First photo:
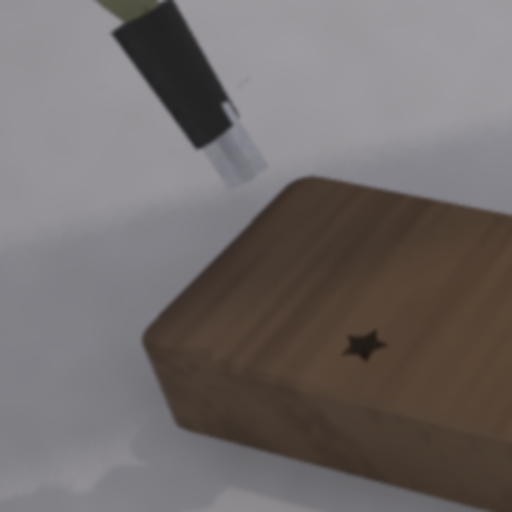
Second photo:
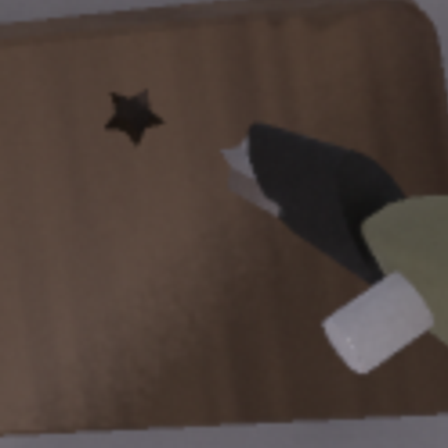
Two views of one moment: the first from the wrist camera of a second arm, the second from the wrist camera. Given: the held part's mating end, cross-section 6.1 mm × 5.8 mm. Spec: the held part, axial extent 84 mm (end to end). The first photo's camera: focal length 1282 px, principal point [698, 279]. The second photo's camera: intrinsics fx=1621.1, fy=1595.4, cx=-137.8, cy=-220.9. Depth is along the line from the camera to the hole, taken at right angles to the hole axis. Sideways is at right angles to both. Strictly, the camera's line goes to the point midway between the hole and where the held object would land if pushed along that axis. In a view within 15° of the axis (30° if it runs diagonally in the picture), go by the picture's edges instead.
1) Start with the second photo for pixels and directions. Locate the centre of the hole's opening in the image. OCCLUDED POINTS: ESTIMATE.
[132, 115]
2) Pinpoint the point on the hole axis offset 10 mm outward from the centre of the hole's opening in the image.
[126, 132]
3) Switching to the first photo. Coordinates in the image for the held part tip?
[248, 178]
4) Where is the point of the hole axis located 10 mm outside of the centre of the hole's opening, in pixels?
[350, 293]
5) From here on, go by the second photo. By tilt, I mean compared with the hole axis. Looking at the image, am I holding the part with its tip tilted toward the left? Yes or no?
Yes
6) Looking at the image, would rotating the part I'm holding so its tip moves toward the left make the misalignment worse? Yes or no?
Yes
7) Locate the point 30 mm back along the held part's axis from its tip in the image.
[427, 253]
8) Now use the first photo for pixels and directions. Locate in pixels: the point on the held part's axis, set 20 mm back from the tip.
[162, 45]
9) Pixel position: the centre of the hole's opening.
[364, 345]
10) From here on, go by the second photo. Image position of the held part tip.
[246, 162]
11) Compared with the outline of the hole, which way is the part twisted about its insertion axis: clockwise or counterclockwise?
It's twisted counterclockwise.
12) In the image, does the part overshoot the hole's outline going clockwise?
No.
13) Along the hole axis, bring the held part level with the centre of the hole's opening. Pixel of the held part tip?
[245, 111]
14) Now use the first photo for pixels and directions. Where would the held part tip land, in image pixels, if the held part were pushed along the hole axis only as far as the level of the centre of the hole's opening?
[292, 324]
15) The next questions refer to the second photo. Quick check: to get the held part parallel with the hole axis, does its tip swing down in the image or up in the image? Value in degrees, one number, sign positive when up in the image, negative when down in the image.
-1
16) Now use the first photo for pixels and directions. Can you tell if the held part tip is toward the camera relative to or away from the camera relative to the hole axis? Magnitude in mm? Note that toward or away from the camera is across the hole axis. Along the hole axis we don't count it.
away, 8.8 mm
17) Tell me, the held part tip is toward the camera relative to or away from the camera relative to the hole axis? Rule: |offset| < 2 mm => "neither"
away
